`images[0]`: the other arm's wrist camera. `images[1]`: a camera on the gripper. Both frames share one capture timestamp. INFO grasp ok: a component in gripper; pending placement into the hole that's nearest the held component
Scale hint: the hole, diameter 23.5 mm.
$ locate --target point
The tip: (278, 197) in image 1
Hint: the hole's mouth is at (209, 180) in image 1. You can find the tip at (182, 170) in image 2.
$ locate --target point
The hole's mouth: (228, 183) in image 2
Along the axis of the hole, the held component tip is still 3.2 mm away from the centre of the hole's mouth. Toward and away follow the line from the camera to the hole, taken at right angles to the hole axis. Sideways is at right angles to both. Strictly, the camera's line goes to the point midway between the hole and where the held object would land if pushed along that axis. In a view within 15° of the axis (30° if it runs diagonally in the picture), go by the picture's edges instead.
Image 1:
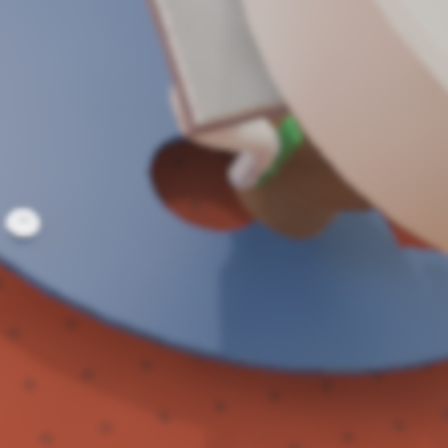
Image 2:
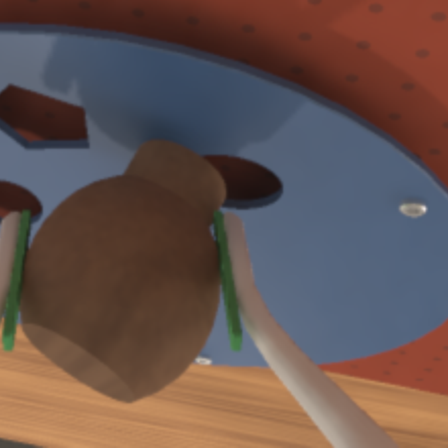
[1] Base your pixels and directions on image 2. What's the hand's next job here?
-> Tilt the component's tail end 18 degrees right, pivoting on its tip. Move the component 10.1 mm right and 8.1 mm away from the camera. Then guide it straight in.
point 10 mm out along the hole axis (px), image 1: (223, 145)
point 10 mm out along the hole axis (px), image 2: (224, 226)
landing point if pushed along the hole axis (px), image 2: (184, 156)
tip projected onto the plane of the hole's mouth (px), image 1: (273, 207)
